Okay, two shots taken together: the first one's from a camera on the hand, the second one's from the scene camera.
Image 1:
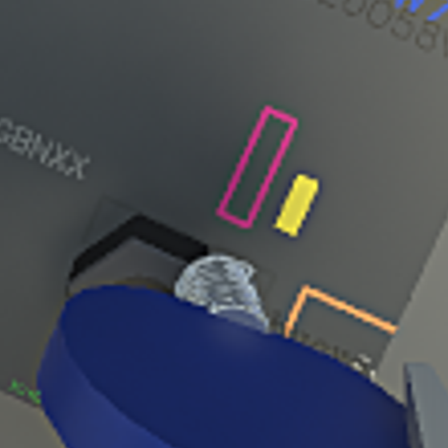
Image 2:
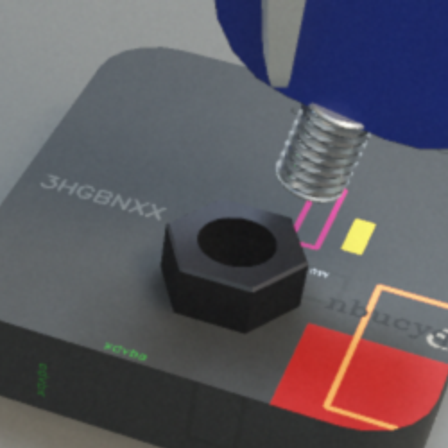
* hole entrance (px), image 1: (139, 318)
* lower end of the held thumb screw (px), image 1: (213, 293)
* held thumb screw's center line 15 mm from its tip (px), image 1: (232, 360)
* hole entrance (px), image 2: (237, 241)
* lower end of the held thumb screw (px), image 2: (308, 181)
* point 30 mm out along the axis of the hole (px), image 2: (271, 44)
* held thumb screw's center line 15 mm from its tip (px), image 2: (350, 87)
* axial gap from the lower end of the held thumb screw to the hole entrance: 5.6 mm
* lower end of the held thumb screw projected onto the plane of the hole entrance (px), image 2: (301, 215)
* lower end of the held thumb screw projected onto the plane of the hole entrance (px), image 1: (216, 271)
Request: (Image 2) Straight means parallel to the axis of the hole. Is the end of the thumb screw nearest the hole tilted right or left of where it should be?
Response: left
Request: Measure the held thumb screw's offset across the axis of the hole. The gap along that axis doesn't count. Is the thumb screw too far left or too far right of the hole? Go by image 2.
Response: right
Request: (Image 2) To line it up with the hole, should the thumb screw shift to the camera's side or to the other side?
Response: the camera's side
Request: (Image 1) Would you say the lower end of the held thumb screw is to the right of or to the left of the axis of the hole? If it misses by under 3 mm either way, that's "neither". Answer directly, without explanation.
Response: right
